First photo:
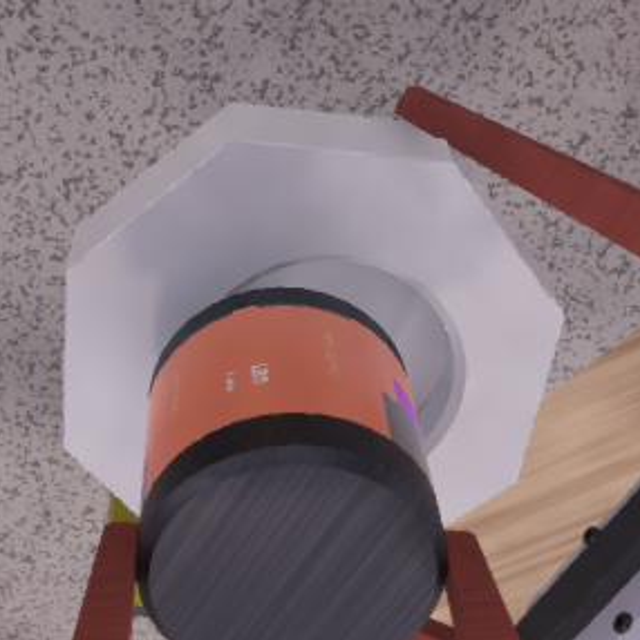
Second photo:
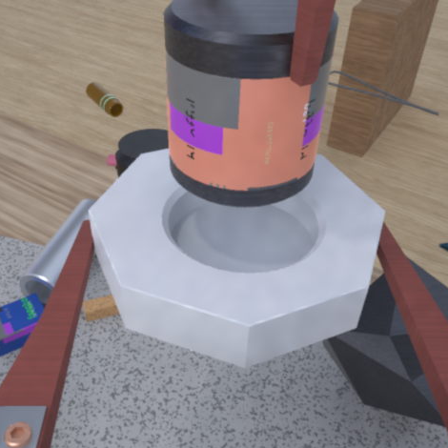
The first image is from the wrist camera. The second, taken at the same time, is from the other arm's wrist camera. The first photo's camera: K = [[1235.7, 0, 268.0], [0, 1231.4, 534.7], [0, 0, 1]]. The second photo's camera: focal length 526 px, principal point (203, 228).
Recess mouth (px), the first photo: (325, 384)
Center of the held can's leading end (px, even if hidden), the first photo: (278, 399)
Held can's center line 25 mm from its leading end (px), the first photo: (285, 479)
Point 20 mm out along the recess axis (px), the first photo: (333, 442)
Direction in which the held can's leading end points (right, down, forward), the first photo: [-0.04, -0.62, 0.79]
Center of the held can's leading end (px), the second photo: (240, 167)
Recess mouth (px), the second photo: (243, 215)
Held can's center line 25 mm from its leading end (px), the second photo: (245, 97)
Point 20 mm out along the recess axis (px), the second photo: (247, 164)
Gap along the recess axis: 12 mm
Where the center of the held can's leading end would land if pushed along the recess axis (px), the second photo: (238, 197)
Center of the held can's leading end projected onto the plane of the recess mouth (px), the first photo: (276, 366)

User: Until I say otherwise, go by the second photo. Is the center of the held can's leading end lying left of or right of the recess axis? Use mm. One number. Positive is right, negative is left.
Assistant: -2

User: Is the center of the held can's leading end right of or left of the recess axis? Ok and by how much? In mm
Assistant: Left, 2 mm

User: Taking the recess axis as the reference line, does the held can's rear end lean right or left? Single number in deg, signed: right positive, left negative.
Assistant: 0

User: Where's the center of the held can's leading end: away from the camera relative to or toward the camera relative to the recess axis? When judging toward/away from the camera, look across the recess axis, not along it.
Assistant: Away

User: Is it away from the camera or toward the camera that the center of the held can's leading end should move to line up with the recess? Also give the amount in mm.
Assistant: Toward, 10 mm
